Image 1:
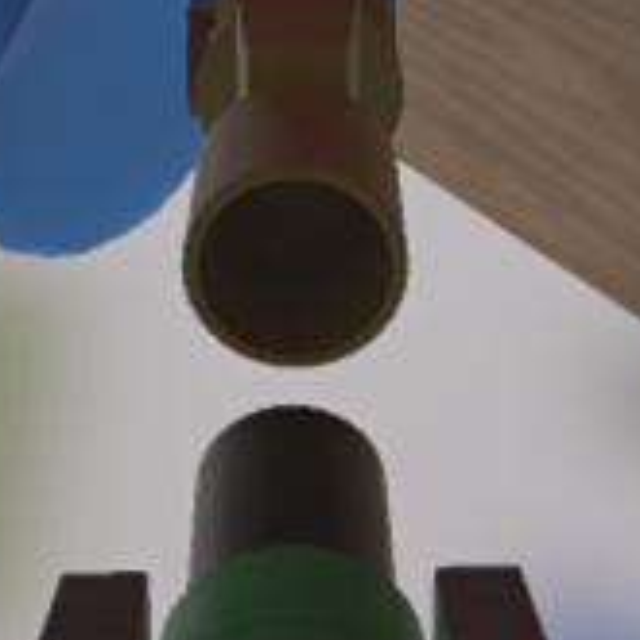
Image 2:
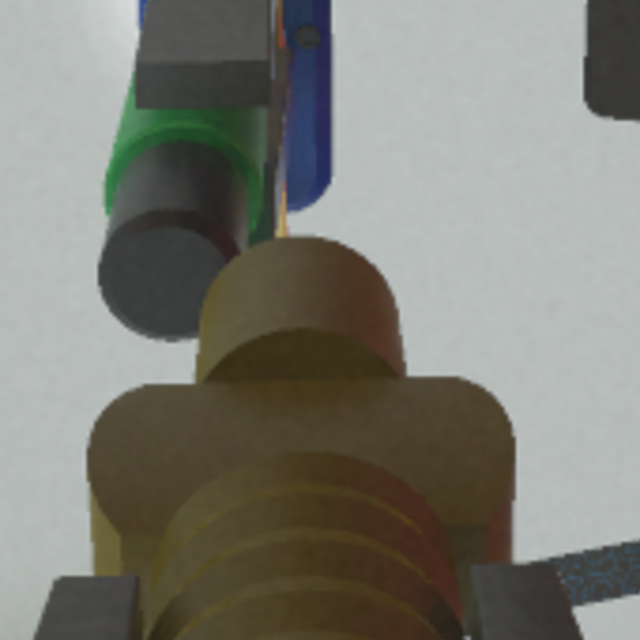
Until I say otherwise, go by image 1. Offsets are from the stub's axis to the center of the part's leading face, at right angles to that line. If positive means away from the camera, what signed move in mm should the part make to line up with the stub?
+14.5 mm
